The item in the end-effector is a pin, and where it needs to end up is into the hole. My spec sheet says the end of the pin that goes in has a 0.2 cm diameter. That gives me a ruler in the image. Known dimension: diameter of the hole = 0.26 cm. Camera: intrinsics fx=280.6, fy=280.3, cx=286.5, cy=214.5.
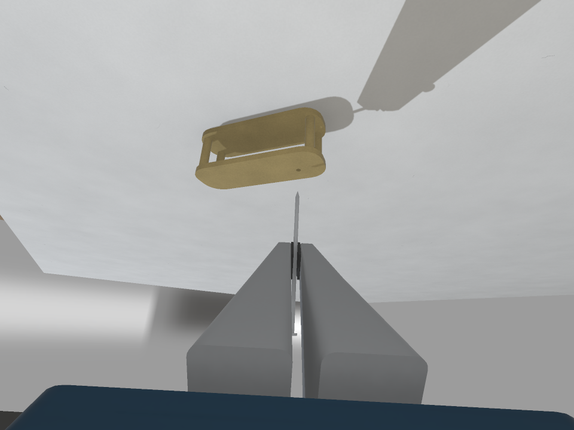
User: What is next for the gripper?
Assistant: It's lined up and straight, so guide it straight in.

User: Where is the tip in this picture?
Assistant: (297, 191)

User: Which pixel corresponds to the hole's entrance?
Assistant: (298, 170)

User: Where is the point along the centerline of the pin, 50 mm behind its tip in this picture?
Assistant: (293, 292)

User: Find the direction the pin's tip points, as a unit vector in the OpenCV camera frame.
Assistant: [0.05, -0.93, 0.37]

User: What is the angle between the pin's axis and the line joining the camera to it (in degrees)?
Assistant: 64 degrees

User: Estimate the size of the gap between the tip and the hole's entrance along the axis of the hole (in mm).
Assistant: 13 mm

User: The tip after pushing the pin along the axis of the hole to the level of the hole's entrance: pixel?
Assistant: (298, 170)

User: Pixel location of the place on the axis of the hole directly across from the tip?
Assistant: (297, 191)
